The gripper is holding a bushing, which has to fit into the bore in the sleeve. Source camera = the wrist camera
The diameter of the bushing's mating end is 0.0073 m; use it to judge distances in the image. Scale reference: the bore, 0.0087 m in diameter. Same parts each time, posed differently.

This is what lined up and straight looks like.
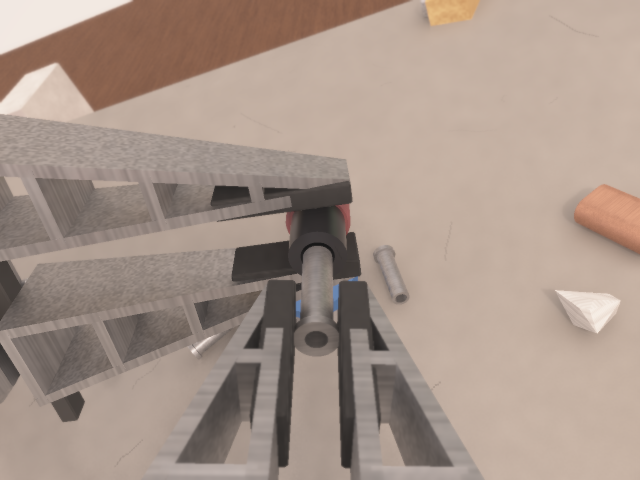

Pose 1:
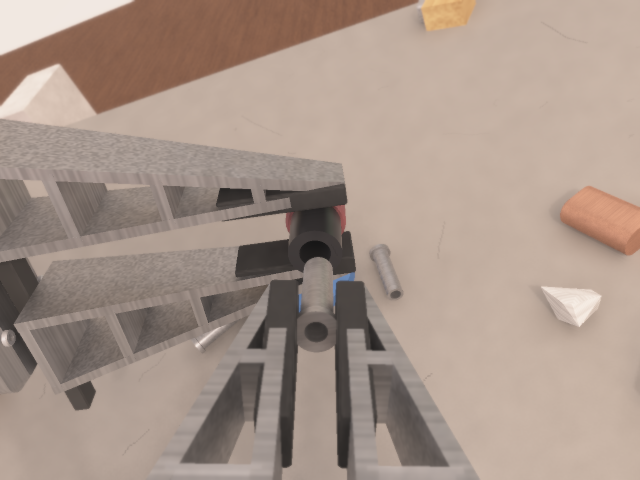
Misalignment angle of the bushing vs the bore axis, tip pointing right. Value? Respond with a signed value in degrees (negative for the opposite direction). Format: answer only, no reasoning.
1
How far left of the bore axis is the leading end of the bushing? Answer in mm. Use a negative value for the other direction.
-1
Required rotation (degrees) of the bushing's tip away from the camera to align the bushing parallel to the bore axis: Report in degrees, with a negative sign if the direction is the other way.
-11

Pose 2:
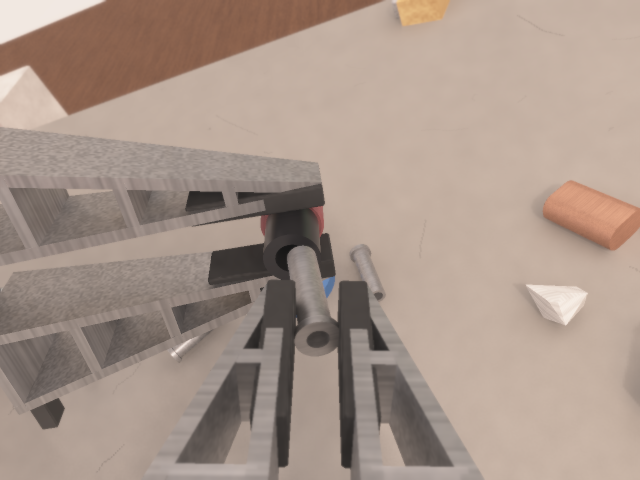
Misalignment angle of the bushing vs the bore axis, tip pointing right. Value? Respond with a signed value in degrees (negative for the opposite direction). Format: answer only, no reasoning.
-6
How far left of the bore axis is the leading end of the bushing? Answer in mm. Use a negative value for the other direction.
-2
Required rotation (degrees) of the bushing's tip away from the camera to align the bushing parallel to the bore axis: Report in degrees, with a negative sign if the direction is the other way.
0

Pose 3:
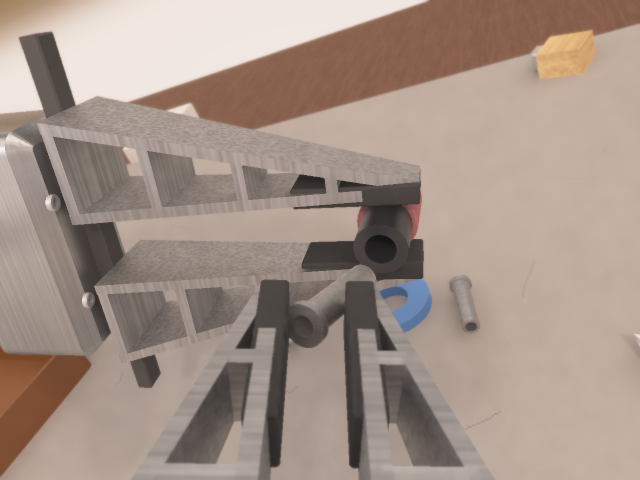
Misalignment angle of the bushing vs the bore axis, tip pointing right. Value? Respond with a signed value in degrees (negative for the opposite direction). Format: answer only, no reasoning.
18
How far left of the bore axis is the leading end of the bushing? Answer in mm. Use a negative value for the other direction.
2
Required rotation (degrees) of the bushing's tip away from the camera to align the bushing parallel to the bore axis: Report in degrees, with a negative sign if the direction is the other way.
-5

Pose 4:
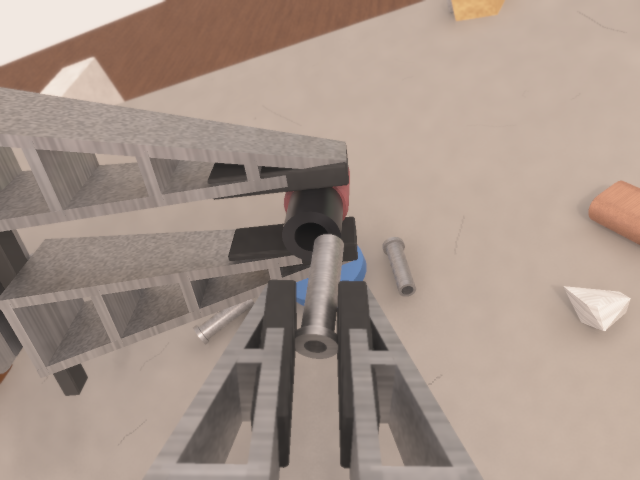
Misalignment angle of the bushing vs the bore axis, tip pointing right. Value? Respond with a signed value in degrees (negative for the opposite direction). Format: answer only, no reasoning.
1
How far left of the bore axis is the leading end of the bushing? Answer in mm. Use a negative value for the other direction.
-5
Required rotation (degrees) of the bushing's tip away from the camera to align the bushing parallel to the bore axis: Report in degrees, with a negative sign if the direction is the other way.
14
